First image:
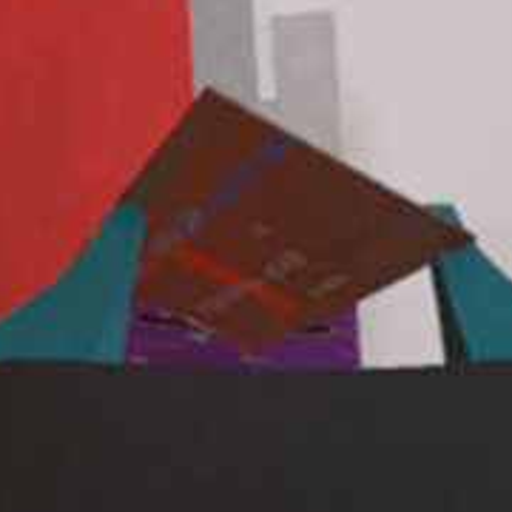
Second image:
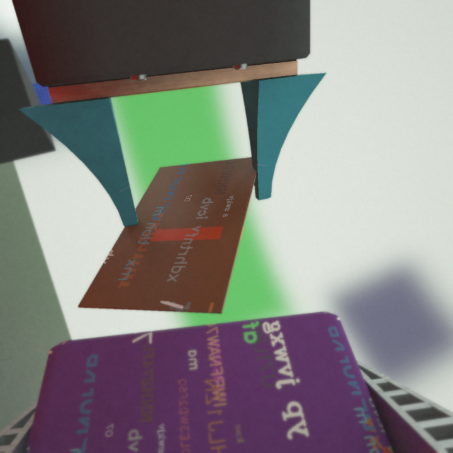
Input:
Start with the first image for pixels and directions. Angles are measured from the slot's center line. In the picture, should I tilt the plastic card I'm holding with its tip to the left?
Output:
No
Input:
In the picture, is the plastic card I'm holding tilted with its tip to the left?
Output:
Yes
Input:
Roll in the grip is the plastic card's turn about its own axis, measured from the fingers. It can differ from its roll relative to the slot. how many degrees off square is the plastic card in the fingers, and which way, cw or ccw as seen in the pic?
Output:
16° cw
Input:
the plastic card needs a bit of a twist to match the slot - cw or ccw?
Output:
ccw
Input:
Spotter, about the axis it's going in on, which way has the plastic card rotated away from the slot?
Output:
Clockwise
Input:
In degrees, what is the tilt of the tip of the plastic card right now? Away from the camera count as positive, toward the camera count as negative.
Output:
-4°
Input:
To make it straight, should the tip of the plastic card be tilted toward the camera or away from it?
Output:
The tip should be tilted 4° away from the camera.
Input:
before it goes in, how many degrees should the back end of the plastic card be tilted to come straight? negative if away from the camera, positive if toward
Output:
+4°
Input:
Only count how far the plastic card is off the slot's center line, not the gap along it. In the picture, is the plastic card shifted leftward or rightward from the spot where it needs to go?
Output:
It's shifted leftward.
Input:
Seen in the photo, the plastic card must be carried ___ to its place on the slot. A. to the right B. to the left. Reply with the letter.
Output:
A
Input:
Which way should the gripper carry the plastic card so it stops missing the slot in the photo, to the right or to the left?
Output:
It should carry it to the right.
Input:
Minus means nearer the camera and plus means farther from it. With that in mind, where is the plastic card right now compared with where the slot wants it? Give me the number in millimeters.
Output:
-5 mm
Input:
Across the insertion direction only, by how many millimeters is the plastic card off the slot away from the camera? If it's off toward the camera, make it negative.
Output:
-5 mm
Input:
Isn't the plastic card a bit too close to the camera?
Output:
Yes
